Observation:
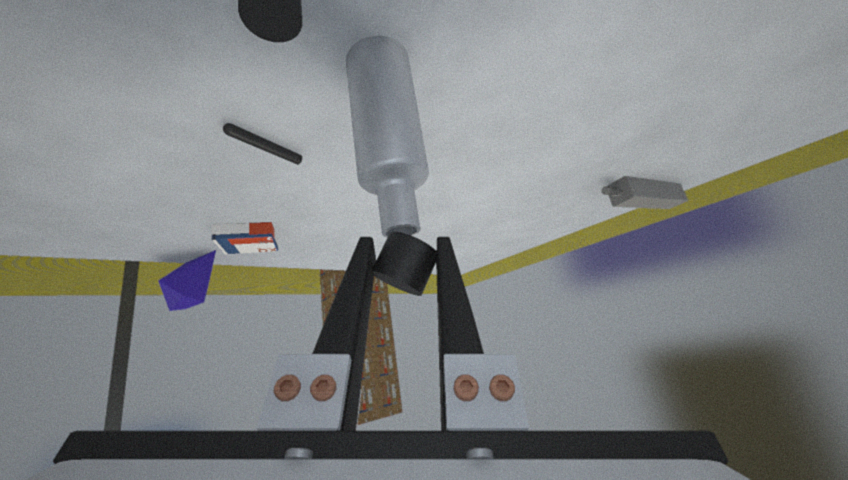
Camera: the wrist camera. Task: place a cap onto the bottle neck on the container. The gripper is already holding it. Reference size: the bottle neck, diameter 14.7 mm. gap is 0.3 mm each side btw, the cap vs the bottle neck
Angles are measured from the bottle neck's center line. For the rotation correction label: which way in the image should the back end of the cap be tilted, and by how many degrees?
Right, 32.4°
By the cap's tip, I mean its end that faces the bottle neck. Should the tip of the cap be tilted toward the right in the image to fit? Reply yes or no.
no
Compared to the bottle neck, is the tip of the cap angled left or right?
Right.
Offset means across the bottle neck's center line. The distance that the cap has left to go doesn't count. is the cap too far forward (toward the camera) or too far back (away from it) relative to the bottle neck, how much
too far forward, 5 mm
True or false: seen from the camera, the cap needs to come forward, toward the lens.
False
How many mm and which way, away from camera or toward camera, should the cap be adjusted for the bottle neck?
5 mm away from the camera.
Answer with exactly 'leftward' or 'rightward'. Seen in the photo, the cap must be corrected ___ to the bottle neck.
leftward
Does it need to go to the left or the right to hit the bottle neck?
left
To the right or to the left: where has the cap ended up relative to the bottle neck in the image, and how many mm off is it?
To the right, 4 mm
